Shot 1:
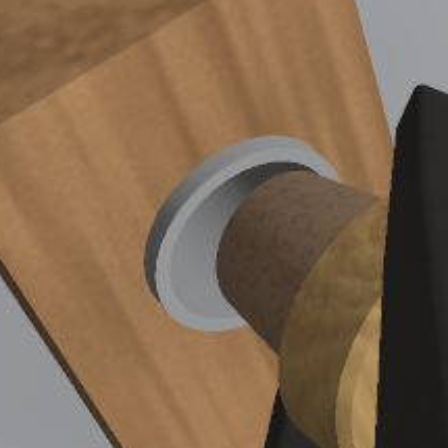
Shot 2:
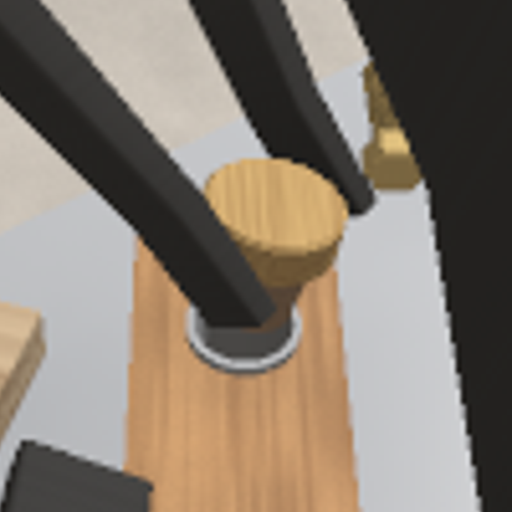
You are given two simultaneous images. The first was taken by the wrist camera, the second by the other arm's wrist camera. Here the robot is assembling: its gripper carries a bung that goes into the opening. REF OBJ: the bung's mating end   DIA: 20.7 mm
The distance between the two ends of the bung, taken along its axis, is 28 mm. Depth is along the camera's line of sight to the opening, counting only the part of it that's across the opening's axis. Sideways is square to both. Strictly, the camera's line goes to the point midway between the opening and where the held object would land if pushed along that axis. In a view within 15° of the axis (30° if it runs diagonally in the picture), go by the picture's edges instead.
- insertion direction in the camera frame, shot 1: [-0.59, -0.54, 0.60]
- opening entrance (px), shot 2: (243, 321)

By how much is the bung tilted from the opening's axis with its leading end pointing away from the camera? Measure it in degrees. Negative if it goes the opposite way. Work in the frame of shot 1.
4

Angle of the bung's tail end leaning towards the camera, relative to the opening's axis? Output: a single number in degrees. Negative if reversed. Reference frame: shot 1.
4
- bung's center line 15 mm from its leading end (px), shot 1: (370, 302)
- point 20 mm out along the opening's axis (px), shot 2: (247, 257)
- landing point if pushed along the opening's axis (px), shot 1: (261, 223)
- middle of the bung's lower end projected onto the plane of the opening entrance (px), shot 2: (251, 315)
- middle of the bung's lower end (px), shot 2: (251, 302)
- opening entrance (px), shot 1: (253, 242)

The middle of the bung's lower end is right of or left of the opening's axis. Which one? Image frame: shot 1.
right

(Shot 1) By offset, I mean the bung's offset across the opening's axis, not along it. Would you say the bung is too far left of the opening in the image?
No

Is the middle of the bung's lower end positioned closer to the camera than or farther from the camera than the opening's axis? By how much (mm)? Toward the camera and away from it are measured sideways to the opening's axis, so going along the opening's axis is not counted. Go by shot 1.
closer, 1 mm

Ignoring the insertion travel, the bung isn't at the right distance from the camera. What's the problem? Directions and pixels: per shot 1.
It's too close to the camera.
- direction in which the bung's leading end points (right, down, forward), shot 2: [-0.15, 0.79, 0.60]
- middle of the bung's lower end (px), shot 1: (280, 243)

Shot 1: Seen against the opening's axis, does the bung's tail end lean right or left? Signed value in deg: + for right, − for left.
9
